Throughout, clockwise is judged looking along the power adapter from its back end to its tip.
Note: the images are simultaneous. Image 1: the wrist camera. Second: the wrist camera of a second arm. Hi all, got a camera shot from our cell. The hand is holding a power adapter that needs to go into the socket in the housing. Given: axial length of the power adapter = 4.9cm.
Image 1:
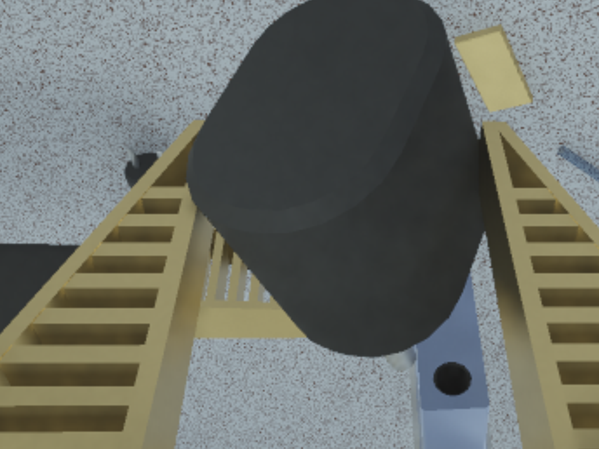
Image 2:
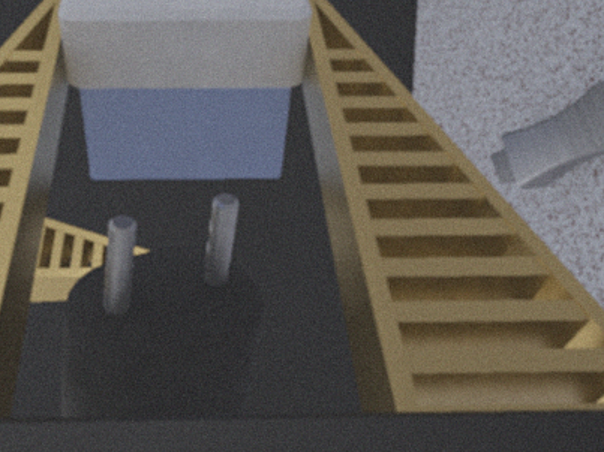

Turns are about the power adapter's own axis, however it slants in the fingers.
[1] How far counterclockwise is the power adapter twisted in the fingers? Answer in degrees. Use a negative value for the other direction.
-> -23.7
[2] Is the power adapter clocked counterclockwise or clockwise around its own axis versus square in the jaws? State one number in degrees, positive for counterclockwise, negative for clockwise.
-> -23.7
